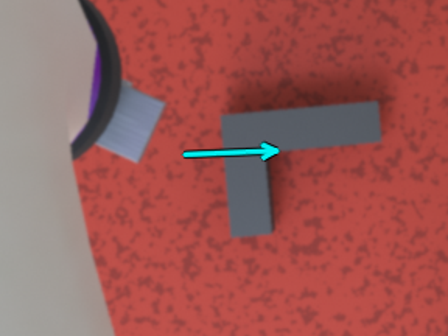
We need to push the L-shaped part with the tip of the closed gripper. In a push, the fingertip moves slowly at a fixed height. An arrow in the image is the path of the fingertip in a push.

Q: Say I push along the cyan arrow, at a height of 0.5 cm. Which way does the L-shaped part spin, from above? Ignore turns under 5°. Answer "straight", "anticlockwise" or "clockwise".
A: straight
